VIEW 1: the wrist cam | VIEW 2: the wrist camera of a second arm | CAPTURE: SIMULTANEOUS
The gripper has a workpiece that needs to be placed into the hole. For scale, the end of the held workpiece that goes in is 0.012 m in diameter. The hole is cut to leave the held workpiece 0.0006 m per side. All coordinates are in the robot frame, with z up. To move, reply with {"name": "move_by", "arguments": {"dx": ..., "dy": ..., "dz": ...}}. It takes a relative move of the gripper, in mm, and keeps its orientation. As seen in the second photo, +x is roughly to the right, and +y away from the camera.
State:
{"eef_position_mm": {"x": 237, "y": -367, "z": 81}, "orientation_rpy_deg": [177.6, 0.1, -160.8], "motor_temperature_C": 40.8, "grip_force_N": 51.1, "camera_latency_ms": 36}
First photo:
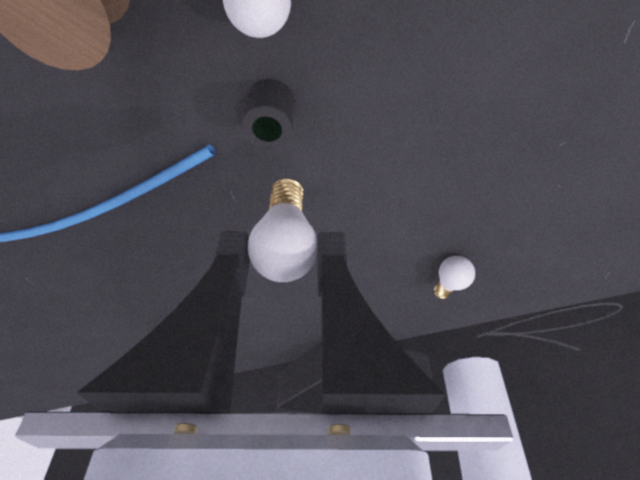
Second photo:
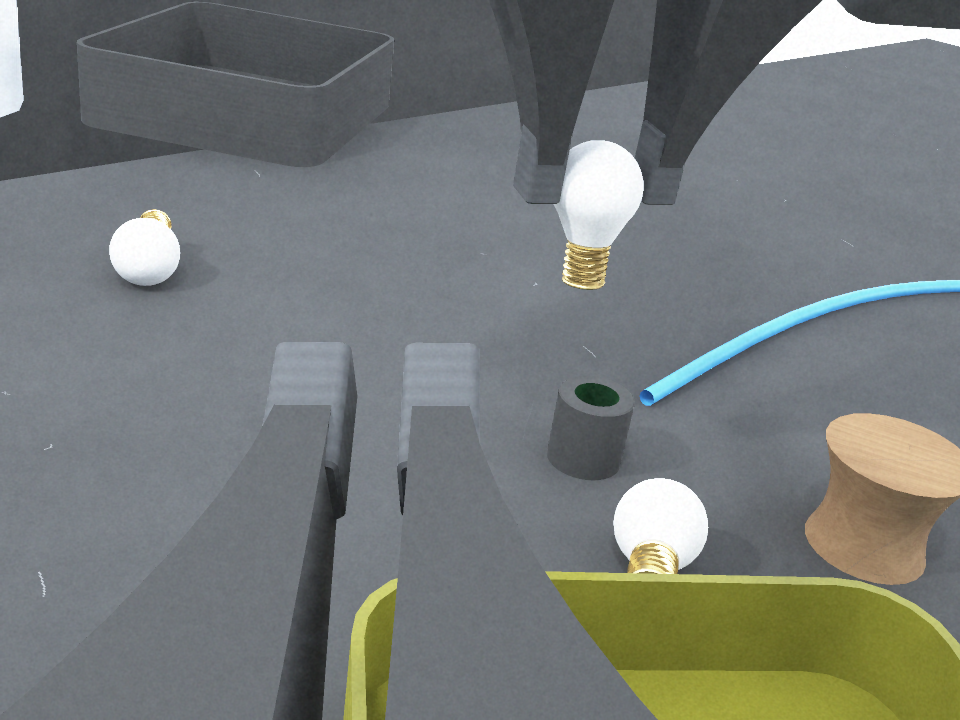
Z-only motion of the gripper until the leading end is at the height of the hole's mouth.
{"name": "move_by", "arguments": {"dx": 0, "dy": 0, "dz": -35}}
